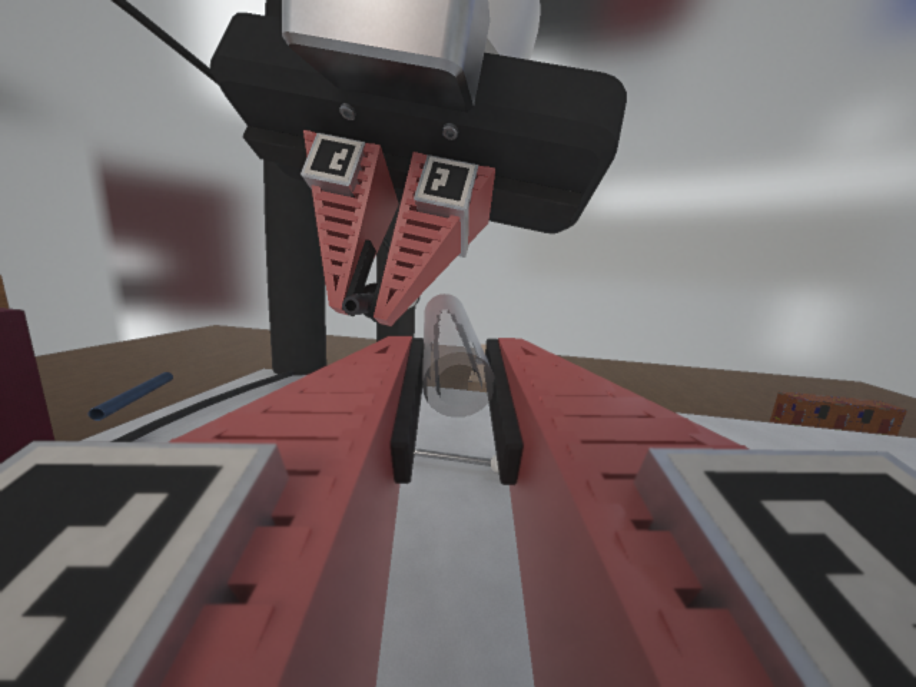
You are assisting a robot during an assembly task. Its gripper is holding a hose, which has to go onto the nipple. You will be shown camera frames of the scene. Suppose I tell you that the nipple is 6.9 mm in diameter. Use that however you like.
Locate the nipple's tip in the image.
[350, 305]

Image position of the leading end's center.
[444, 313]

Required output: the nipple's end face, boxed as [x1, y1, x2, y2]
[342, 296, 359, 314]

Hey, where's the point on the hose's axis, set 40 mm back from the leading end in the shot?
[457, 376]

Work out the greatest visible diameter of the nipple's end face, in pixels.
18 px

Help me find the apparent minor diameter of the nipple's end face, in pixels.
17 px

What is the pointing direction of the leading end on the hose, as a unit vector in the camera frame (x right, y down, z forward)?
[-0.07, -0.35, 0.93]

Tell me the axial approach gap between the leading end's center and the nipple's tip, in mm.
7.2 mm

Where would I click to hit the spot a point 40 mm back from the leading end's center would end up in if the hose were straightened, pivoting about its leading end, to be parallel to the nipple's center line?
[427, 334]

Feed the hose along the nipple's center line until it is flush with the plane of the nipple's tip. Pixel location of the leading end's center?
[446, 311]

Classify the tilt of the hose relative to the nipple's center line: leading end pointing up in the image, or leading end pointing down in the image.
Up

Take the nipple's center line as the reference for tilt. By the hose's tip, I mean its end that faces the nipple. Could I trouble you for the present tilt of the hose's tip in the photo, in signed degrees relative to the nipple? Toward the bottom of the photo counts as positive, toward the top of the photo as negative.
-10°

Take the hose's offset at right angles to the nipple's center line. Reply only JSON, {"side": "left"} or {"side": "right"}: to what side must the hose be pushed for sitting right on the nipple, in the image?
{"side": "left"}

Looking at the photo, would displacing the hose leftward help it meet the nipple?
Yes

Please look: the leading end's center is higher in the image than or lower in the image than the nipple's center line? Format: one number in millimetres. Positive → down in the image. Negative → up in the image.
1.7

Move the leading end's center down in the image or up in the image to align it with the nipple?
Up
